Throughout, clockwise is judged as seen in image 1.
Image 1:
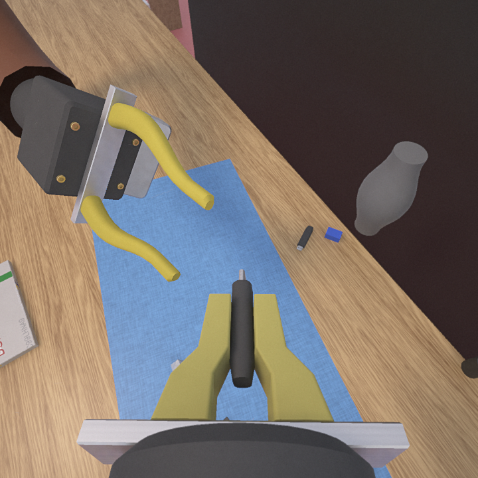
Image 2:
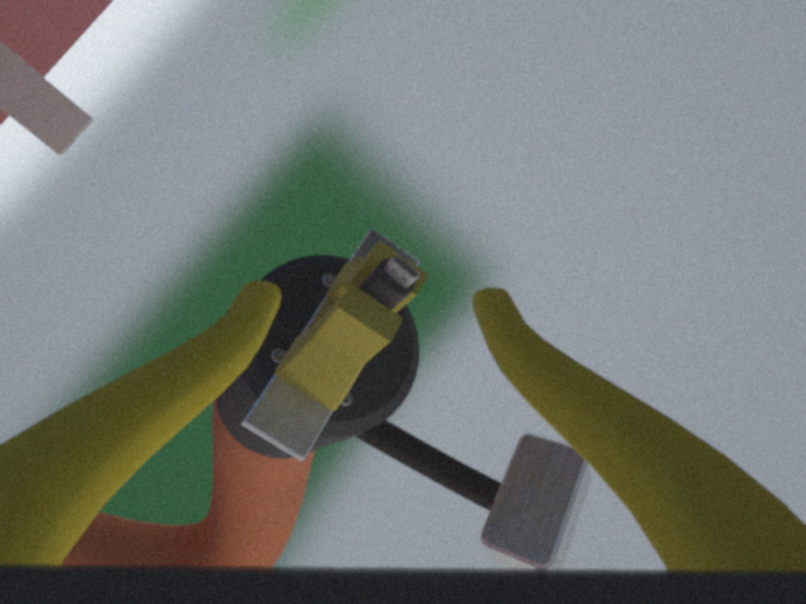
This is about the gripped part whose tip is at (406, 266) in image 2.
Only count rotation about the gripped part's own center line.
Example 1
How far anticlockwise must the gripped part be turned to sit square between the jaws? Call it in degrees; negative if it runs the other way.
-7

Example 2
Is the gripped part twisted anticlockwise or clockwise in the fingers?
anticlockwise

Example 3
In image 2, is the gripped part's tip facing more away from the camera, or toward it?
toward
